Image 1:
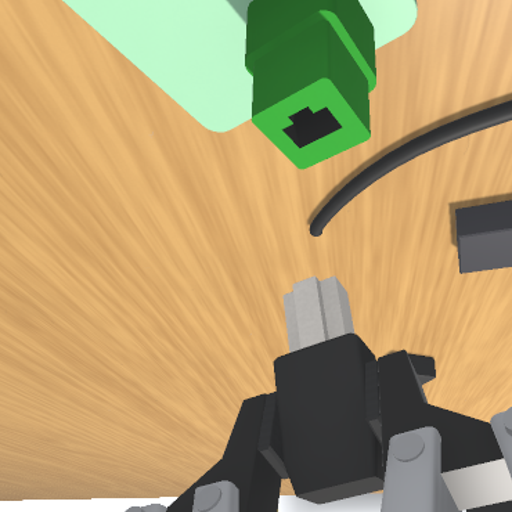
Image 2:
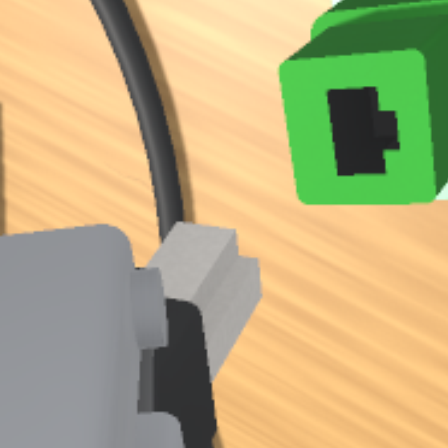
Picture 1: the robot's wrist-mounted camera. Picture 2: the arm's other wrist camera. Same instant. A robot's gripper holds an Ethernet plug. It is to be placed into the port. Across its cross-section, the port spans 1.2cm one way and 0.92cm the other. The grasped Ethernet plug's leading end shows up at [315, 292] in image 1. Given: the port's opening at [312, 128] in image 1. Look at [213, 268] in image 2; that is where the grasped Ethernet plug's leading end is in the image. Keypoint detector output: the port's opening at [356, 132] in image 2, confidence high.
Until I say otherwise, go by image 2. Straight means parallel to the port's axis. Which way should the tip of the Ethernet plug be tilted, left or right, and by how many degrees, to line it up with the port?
Right, 4.6 degrees
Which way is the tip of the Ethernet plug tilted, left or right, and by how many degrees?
Left, 4.6 degrees
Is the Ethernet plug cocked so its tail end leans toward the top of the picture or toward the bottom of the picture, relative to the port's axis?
down
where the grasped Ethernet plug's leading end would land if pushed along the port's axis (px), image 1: [314, 130]
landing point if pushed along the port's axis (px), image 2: [351, 133]
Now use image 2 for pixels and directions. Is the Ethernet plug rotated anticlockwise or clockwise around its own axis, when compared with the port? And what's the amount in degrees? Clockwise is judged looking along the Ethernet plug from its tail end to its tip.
clockwise, 9.5 degrees
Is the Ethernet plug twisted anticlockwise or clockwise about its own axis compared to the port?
clockwise
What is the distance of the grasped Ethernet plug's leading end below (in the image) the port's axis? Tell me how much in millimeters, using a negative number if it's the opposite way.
+0.2
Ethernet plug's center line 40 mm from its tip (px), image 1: [343, 483]
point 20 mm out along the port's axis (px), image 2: [297, 191]
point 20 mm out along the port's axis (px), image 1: [312, 203]
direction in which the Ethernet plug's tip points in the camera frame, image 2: [0.43, -0.67, 0.61]
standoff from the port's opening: 41.2 mm
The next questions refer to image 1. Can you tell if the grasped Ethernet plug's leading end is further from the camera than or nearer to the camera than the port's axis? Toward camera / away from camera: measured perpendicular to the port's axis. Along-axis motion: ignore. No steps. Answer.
further
